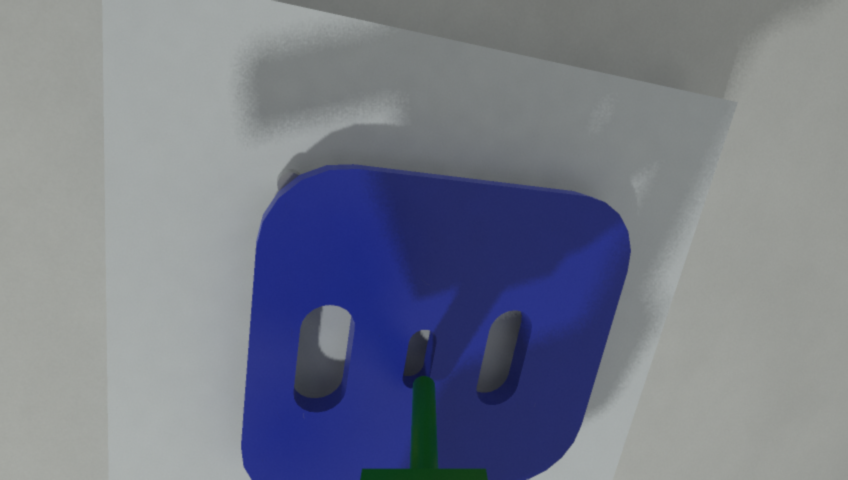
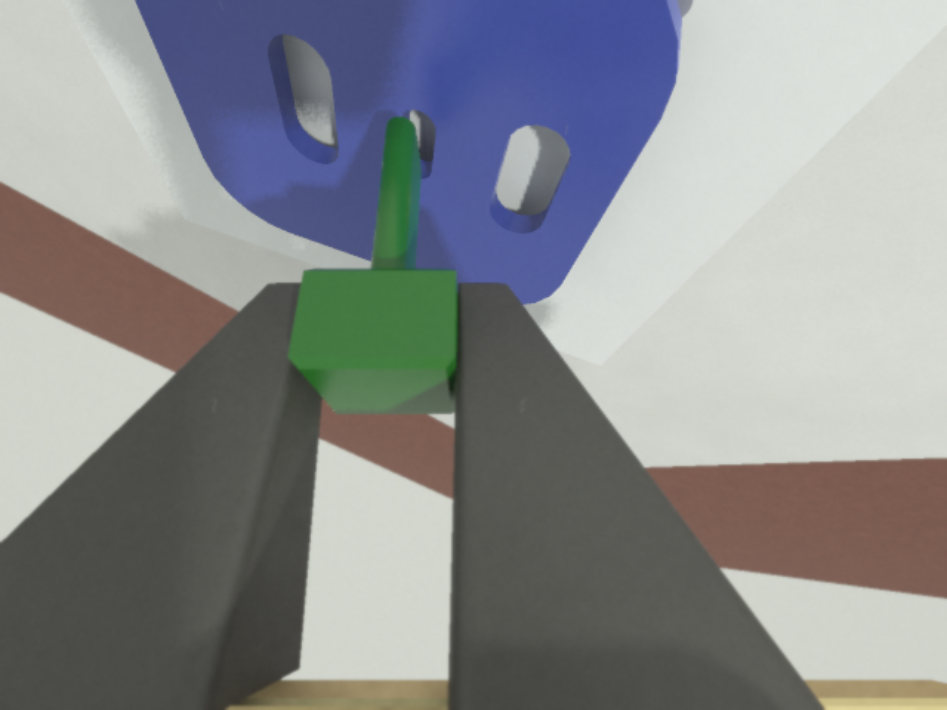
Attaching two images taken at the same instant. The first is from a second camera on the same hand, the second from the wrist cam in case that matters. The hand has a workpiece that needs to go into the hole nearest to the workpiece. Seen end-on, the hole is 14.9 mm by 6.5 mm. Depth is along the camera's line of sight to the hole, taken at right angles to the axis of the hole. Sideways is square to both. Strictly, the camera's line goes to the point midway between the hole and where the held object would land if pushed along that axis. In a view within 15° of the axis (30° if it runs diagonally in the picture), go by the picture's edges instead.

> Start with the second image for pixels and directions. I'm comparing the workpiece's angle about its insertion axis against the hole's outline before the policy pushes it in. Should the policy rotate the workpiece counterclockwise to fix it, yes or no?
No.
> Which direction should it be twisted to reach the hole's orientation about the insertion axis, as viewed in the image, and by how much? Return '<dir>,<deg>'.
clockwise,9
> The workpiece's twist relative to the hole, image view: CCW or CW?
CCW
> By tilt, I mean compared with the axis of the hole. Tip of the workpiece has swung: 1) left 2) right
1
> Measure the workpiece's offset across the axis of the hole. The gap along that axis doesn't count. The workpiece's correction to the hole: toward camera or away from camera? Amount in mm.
Away from camera, 5.4 mm.
